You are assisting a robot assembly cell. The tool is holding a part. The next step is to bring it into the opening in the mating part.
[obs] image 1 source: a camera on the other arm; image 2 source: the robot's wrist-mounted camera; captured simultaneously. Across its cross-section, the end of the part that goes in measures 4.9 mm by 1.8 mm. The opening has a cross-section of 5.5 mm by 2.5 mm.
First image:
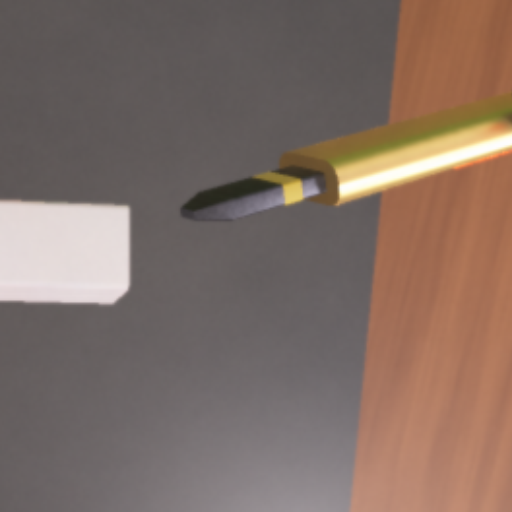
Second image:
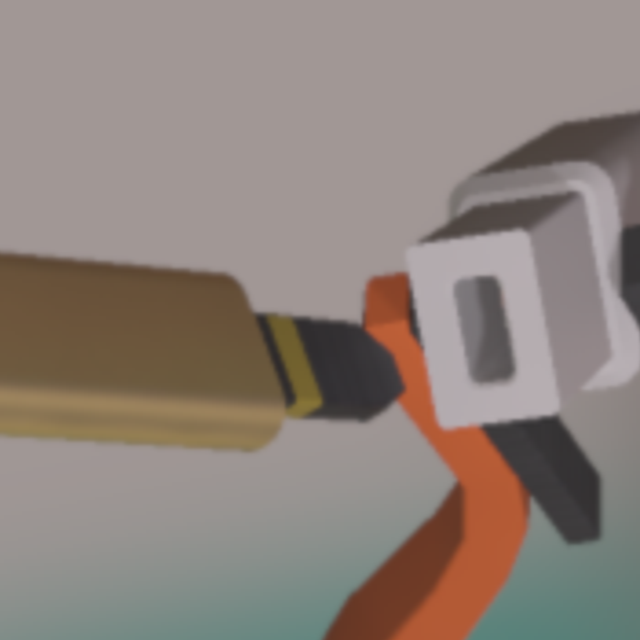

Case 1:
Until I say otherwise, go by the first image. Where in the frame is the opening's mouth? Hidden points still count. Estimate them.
[120, 255]
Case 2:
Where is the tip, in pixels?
[187, 214]
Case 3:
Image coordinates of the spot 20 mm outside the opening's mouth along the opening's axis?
[359, 263]
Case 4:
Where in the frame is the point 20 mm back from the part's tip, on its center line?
[379, 158]
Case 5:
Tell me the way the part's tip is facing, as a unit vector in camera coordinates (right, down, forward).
[-0.78, 0.30, -0.55]
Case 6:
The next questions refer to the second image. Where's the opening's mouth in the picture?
[483, 330]
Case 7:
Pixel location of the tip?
[394, 374]
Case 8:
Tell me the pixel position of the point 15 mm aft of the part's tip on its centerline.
[196, 358]
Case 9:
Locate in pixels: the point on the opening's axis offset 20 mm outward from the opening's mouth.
[377, 413]
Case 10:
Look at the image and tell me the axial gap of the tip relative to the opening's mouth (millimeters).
5
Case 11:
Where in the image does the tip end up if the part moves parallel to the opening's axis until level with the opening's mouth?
[421, 353]
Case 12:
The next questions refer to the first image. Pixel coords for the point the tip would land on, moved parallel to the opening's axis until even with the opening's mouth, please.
[121, 211]
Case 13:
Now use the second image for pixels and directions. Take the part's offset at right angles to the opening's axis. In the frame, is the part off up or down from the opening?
down
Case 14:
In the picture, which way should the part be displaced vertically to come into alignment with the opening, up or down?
Up
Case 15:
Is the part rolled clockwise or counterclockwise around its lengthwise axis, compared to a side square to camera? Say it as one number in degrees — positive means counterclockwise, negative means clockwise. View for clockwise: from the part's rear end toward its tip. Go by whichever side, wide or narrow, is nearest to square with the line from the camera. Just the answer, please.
30
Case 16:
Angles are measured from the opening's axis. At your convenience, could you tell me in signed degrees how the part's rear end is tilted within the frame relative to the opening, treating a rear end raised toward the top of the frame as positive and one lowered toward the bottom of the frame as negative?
+13°
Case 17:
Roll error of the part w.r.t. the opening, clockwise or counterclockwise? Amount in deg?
21° counterclockwise
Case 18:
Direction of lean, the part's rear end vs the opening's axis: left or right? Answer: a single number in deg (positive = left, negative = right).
22
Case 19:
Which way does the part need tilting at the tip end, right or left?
Left
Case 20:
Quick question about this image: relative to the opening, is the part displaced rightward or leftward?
It's displaced leftward.
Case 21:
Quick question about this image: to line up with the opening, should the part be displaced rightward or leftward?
It should be displaced rightward.
